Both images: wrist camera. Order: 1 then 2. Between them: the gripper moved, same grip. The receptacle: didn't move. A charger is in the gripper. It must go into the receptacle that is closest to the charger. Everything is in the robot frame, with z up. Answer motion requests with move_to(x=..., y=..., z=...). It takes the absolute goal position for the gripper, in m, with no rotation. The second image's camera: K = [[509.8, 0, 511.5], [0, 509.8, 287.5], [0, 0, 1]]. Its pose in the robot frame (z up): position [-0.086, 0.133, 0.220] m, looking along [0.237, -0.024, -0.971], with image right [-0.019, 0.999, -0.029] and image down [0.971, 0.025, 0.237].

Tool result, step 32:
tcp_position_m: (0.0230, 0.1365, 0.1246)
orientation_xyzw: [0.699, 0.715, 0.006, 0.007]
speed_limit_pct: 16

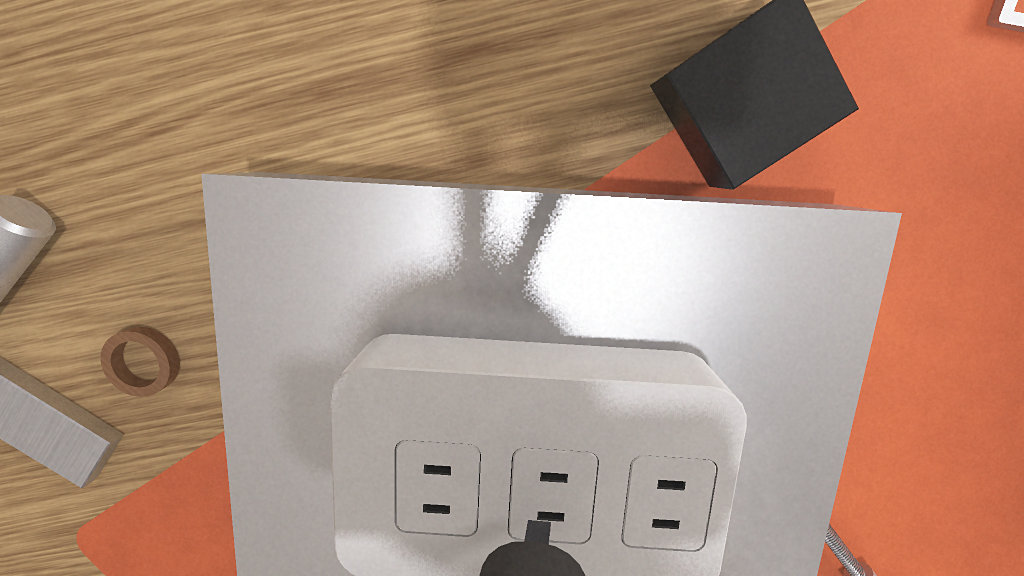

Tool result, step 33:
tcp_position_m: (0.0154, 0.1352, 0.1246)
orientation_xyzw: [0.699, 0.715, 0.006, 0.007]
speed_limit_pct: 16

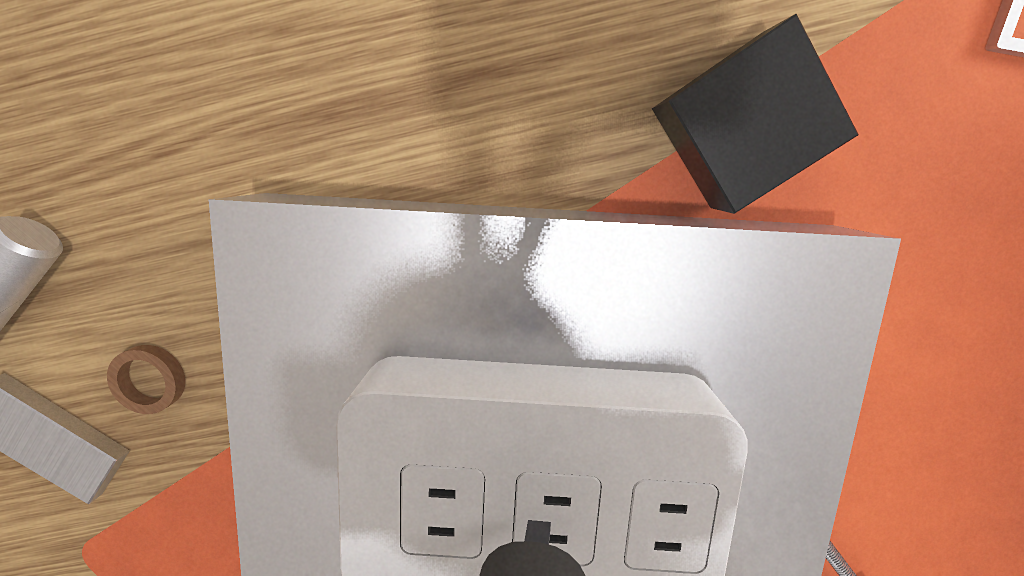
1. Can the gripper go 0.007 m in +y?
move_to(x=0.0154, y=0.1422, z=0.1246)
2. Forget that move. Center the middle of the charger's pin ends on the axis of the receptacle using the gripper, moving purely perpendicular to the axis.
move_to(x=0.0121, y=0.1400, z=0.1246)
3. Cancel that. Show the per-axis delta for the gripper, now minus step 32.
(-0.0076, -0.0013, 0.0000)
